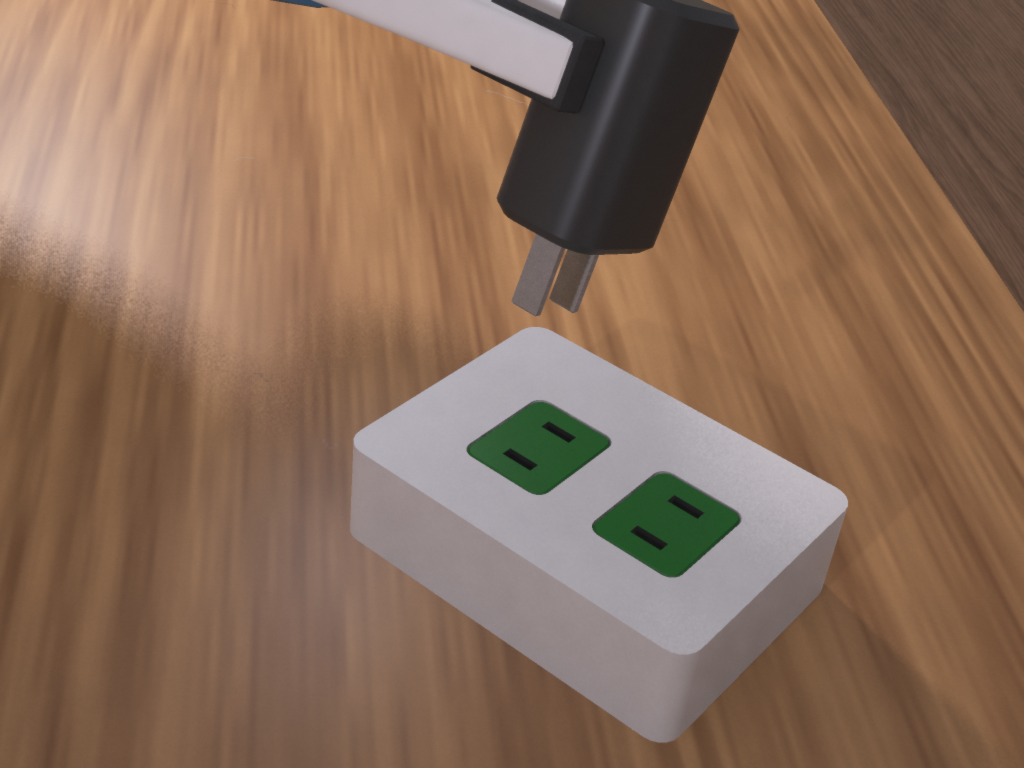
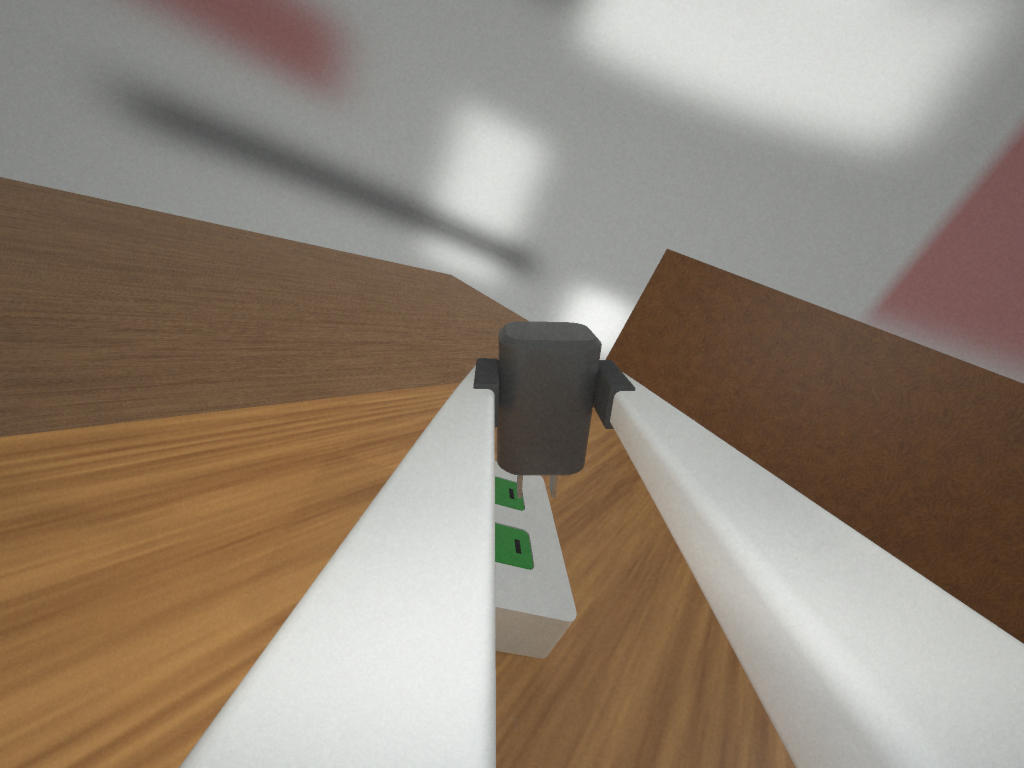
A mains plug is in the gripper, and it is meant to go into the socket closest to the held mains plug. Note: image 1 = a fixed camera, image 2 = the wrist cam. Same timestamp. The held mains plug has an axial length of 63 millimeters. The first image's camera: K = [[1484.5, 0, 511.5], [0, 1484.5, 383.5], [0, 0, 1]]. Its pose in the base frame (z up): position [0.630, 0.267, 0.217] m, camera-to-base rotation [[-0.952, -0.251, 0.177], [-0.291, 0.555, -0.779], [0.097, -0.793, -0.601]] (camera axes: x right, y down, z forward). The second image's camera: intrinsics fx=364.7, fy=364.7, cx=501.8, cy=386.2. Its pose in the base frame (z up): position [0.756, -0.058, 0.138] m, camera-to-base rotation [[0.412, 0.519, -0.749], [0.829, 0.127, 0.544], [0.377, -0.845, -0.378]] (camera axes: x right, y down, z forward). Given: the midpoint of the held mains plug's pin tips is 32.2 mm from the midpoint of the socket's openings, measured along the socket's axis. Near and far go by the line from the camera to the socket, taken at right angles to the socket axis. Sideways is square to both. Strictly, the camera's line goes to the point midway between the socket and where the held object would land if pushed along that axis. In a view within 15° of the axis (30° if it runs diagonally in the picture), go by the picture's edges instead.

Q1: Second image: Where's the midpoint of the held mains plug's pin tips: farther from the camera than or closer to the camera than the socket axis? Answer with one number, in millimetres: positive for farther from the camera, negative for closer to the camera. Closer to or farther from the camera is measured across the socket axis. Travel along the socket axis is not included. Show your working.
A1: The second image: lower end at [535, 492], socket at [504, 542]
The first image: lower end at [544, 308], socket at [539, 445]
Let g be the gap along the axis, d the offset away from the second image's camera, and s the offset to the right in the second image
s ≈ 1.3 mm
In the second image it looks 21.2 mm out along the axis: 0.73 g + 0.68 d = 21.2
In the first image it looks 26.5 mm out along the axis: 0.78 g - 0.55 d - 0.31 s = 26.5
Solving: g = 32.1 mm, d = -3.3 mm
Final answer: -3.3

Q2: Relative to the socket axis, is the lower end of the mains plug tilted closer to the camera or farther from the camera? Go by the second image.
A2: farther

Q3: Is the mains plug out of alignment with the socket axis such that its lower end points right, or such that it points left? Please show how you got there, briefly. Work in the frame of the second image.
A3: Lower end at [535, 492]
50 mm back along its center line: [545, 370]
If it were straight, that would be at [598, 380]
The difference has a component of 50.2 px left
At about 3.1 px/mm, that's 50.2 / 3.1 = 16.2 mm
Its rear end leans asin(16.2 / 50) = 19° that way, so its lower end points right
Final answer: right

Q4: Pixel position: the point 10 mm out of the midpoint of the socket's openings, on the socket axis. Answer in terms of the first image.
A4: [545, 407]

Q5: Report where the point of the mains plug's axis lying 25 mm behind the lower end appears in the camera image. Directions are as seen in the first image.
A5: [588, 188]

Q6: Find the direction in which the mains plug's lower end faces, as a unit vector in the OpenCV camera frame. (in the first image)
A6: [-0.33, 0.88, 0.34]

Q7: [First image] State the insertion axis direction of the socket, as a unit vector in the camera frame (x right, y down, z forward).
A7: [-0.10, 0.79, 0.60]

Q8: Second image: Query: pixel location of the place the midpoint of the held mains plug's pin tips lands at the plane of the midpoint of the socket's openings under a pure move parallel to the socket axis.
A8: [503, 550]

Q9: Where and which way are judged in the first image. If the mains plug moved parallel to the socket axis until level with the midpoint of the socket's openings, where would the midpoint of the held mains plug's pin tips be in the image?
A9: [527, 436]

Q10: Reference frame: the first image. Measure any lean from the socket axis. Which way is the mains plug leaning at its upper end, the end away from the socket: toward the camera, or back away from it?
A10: Back away from it
